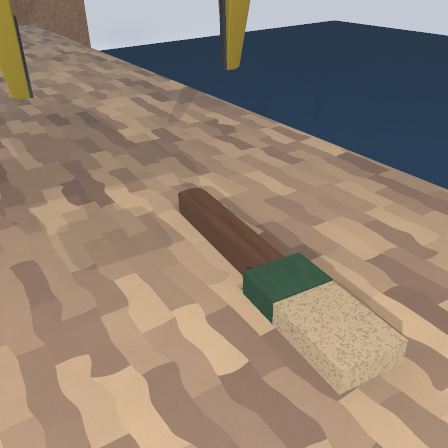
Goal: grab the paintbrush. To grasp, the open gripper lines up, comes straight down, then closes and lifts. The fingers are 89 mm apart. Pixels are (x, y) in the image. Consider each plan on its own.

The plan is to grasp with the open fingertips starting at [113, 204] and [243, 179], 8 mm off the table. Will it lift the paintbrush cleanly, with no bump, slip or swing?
No

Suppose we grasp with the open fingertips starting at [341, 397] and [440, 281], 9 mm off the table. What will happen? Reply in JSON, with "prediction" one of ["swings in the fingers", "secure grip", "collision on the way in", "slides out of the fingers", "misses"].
{"prediction": "slides out of the fingers"}

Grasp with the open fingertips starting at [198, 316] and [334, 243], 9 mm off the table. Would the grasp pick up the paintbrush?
Yes.

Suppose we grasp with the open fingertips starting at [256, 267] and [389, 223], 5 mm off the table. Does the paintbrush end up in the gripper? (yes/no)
no

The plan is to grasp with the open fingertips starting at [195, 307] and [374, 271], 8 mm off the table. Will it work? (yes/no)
yes

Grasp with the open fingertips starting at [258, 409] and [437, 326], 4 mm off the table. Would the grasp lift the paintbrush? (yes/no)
yes

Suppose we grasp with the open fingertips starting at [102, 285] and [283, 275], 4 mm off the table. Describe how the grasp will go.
A finger hits the paintbrush on the way in.

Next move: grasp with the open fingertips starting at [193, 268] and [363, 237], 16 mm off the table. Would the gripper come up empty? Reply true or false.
true
